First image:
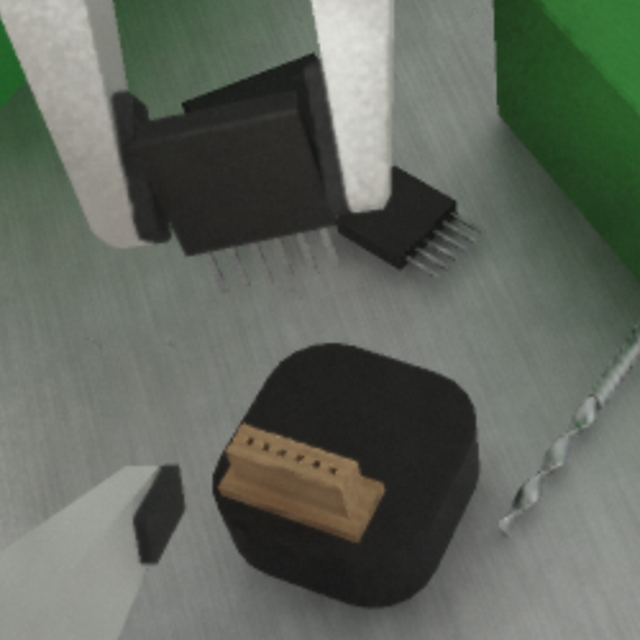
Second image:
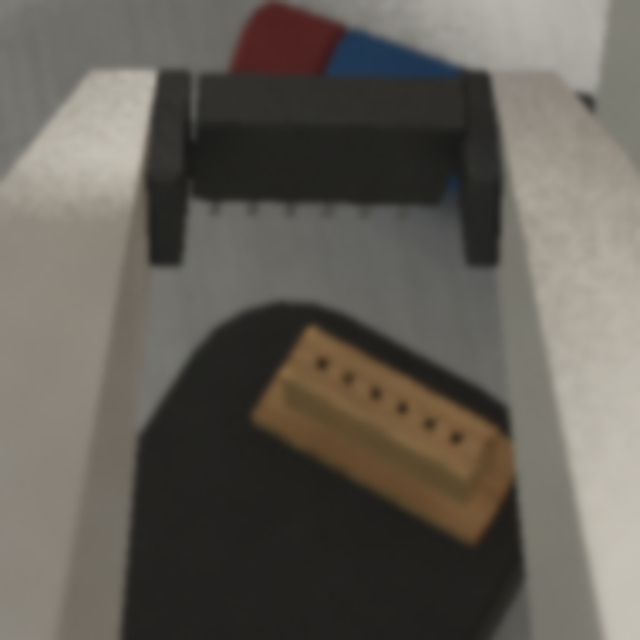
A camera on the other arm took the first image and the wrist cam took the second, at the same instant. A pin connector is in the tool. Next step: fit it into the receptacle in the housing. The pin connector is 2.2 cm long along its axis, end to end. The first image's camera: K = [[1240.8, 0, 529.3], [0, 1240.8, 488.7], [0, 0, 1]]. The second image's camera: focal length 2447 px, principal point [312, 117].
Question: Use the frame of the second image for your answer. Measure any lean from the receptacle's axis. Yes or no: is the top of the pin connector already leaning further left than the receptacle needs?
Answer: no
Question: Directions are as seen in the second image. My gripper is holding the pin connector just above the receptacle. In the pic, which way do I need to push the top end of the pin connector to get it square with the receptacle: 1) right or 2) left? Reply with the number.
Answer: 2
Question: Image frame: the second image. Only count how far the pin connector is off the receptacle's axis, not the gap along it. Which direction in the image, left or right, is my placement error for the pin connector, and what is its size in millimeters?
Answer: Left, 5 mm
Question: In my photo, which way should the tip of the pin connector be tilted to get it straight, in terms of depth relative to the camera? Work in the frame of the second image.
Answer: Toward the camera
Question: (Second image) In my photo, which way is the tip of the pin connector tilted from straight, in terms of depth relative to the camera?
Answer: Away from the camera
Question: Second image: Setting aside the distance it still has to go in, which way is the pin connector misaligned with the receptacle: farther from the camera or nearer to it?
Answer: Farther
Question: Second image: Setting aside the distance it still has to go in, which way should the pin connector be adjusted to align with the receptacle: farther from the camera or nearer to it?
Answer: Nearer
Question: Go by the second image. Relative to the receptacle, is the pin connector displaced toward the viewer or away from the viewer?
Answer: Away from the viewer
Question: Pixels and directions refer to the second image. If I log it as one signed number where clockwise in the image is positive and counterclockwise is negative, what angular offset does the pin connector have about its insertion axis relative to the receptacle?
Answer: -30.9°
